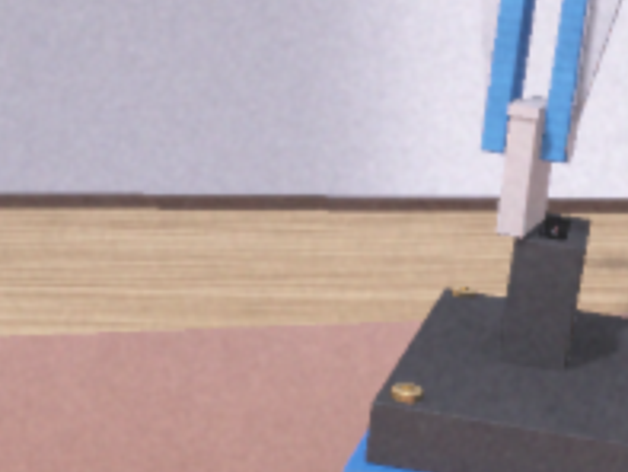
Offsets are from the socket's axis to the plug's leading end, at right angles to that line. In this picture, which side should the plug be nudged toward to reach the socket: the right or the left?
It should be nudged toward the right.
